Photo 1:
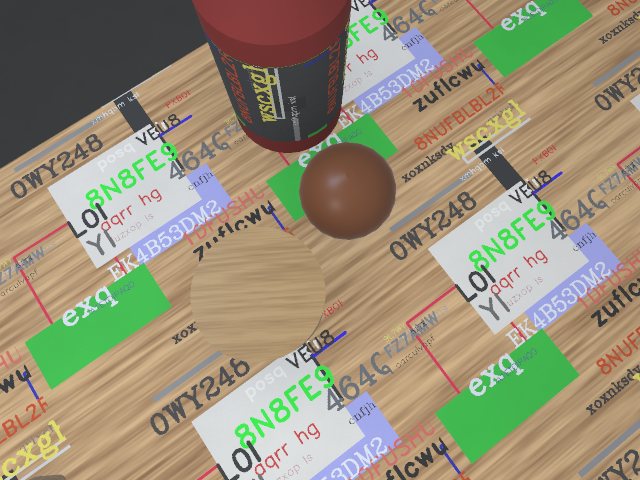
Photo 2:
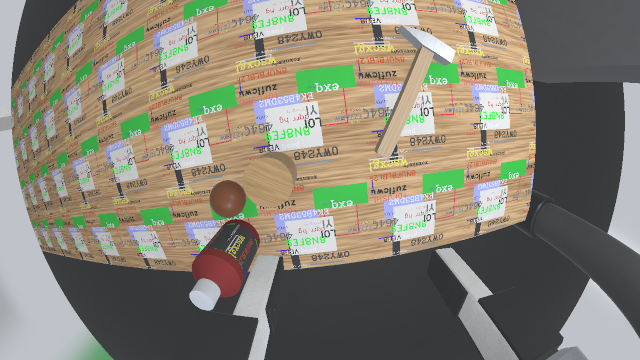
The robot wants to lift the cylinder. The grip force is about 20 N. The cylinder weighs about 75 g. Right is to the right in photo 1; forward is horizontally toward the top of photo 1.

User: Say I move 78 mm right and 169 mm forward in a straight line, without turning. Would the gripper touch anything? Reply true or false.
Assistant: false
